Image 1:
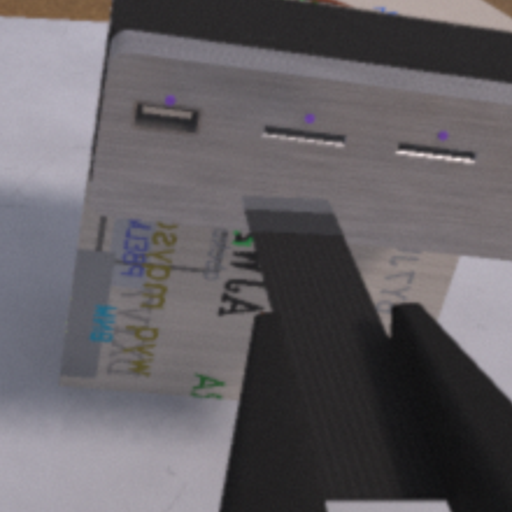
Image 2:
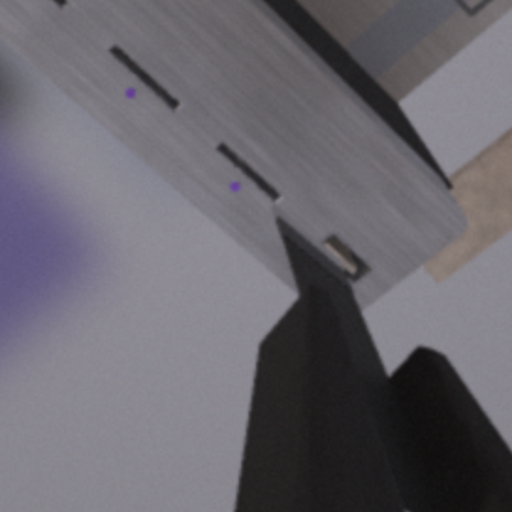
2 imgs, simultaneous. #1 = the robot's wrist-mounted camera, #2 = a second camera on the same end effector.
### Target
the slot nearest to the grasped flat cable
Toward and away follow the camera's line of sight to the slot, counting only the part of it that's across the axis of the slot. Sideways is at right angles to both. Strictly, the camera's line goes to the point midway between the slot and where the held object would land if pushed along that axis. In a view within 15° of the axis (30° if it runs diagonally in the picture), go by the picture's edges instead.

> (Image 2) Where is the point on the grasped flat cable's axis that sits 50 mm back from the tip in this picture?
[393, 470]

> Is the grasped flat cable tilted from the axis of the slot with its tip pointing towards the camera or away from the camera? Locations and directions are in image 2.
Away

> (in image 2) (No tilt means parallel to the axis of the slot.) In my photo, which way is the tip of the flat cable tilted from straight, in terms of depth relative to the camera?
Away from the camera

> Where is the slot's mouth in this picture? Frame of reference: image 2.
[249, 173]

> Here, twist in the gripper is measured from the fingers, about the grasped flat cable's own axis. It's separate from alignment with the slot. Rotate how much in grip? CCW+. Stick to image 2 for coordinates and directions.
+10°

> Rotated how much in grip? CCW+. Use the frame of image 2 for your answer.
-10°

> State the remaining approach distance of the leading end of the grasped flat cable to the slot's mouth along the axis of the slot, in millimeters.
17.8 mm

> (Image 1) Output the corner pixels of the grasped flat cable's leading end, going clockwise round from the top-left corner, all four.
[241, 194], [328, 199], [327, 203], [241, 199]

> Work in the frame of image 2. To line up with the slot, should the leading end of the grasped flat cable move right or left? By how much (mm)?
Left, 7.4 mm

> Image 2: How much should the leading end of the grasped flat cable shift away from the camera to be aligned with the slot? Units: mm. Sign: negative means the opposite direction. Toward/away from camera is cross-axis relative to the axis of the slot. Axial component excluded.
-3.4

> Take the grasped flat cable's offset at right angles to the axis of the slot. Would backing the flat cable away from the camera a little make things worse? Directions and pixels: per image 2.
Yes

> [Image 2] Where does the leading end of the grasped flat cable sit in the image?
[306, 233]

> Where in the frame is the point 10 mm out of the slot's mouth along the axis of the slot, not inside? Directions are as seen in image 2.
[255, 201]

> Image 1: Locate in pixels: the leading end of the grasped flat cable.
[284, 199]

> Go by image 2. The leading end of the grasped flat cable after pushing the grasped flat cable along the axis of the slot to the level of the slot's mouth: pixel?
[290, 179]

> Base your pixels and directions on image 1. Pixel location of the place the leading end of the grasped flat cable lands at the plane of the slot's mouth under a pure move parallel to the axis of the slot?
[268, 151]

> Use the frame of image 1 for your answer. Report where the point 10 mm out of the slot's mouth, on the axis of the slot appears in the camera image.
[316, 159]

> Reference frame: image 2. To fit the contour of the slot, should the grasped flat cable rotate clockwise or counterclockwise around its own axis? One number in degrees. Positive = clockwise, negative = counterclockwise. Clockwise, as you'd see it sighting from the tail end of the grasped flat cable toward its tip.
2

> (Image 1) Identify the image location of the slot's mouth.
[305, 135]

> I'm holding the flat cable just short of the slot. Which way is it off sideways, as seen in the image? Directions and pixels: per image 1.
Left.

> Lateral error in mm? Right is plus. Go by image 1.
-8.1 mm
